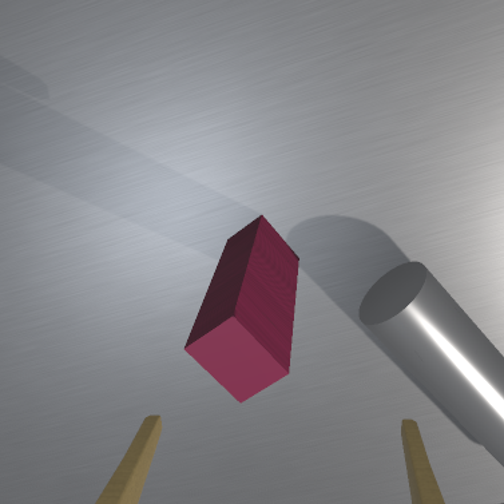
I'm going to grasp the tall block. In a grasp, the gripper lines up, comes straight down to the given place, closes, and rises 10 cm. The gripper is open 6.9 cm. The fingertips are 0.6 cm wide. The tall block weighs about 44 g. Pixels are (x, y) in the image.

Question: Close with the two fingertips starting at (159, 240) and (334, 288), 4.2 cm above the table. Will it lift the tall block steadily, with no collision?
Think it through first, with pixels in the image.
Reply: Way in: clear.
The fingers overlap it by 4.3 cm from their tips.
They only catch its edge, so the first finger pushes it aside.
Answer: No.
